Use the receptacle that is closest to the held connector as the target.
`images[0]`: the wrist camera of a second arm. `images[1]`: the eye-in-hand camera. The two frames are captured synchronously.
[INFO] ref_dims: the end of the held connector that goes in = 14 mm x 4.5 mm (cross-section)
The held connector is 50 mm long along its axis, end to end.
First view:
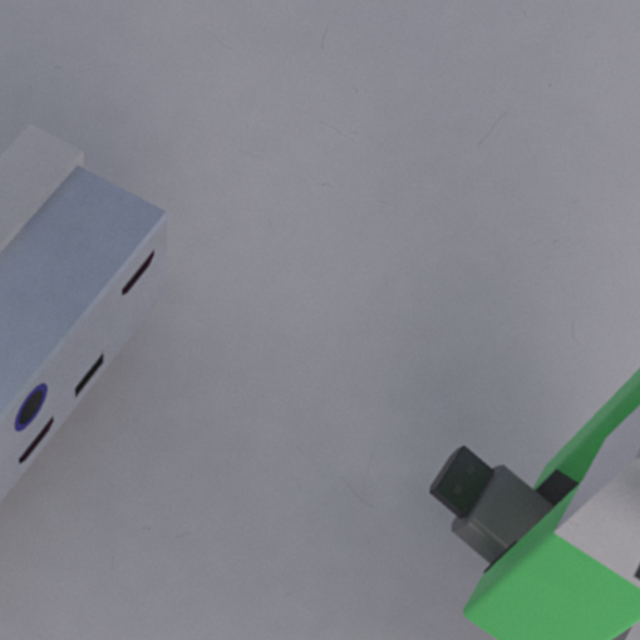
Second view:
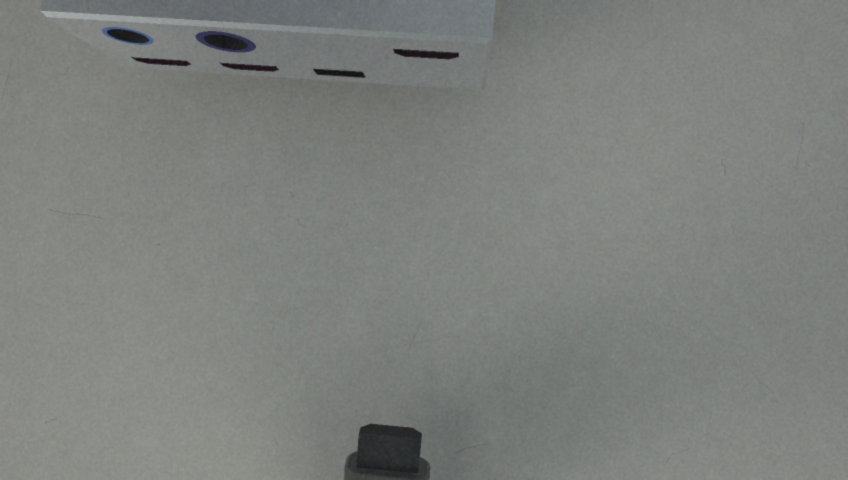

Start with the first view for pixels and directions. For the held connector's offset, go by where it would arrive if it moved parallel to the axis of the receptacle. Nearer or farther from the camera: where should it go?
nearer

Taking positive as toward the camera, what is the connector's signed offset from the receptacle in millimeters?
-6 mm

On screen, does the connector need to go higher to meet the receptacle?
Yes

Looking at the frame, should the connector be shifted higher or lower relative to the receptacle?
Higher

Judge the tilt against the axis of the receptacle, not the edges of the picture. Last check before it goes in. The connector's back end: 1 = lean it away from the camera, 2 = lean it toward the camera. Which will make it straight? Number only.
2

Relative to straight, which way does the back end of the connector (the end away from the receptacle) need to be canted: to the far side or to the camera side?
Camera side

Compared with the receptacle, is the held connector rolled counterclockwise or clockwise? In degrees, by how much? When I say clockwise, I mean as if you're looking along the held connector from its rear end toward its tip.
clockwise, 3 degrees

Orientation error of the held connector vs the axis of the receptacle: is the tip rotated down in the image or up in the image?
up

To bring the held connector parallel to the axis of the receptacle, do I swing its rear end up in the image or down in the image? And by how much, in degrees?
up, 12 degrees
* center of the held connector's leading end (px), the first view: (444, 469)
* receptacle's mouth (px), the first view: (138, 274)
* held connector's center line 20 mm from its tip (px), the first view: (514, 529)
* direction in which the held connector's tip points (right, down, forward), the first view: [-0.75, -0.65, 0.11]
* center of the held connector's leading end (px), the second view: (391, 430)
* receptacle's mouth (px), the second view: (426, 54)
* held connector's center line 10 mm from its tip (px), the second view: (387, 468)
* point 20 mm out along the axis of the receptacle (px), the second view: (419, 144)
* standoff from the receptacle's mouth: 84 mm
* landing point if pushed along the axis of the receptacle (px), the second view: (420, 65)
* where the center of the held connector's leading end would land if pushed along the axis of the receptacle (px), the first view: (134, 296)

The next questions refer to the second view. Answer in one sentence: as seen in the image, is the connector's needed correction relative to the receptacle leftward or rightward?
Its needed correction is rightward.

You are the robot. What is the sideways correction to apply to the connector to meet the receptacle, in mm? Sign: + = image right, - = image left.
+1 mm

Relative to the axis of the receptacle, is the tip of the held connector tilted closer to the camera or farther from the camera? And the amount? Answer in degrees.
closer, 21 degrees

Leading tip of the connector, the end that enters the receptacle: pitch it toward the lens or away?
Away
